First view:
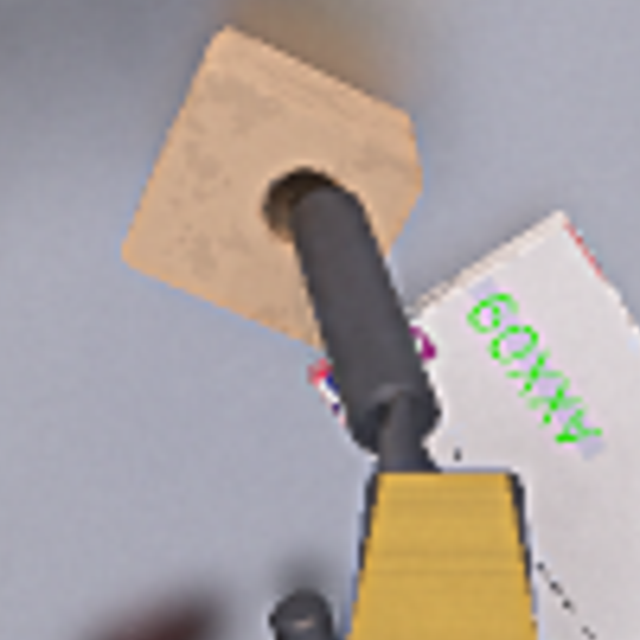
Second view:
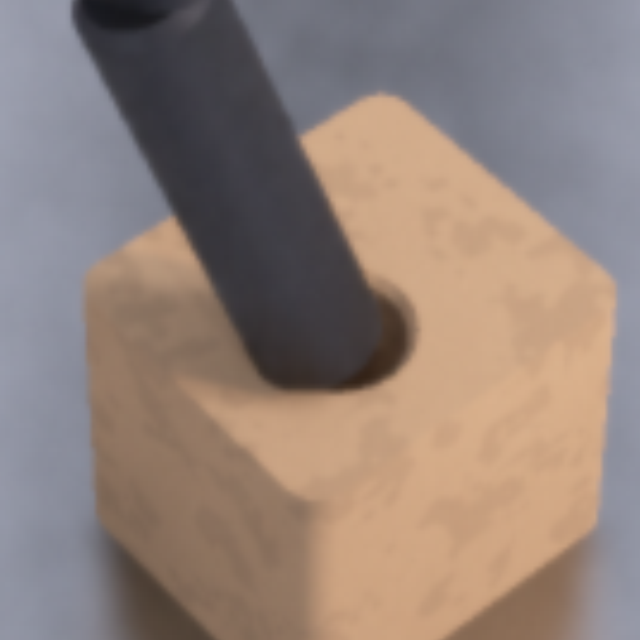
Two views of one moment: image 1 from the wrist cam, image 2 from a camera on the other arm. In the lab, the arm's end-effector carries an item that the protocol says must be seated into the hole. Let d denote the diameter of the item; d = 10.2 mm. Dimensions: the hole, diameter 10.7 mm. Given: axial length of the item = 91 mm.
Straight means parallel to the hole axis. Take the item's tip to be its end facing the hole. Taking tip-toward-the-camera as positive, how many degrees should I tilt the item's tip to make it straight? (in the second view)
4.2 degrees
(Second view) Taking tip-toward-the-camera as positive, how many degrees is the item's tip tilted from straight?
-4.2 degrees
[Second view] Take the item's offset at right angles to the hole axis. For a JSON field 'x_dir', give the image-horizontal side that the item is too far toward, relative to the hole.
left
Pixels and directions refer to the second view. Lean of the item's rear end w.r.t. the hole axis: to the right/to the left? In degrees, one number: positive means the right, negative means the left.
-17.1
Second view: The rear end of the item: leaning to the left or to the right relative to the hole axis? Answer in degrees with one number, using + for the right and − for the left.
-17.1
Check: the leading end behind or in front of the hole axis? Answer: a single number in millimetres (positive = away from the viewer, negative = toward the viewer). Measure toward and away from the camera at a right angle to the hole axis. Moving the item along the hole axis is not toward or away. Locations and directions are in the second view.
-2.4
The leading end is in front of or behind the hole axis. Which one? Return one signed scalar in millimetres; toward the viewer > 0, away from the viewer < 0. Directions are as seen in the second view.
2.4
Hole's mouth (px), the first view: [305, 212]
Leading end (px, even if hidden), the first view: [326, 217]
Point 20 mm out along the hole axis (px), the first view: [302, 268]
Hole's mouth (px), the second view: [336, 328]
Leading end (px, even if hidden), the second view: [320, 342]
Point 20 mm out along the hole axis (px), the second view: [338, 141]
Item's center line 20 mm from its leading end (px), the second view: [236, 176]
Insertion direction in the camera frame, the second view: [-0.04, 0.77, 0.64]
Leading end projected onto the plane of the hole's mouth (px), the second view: [320, 354]
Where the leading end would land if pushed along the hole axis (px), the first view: [326, 213]
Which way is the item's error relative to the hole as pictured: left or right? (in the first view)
Right
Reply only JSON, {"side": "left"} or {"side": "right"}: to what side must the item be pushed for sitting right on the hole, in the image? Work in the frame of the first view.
{"side": "left"}
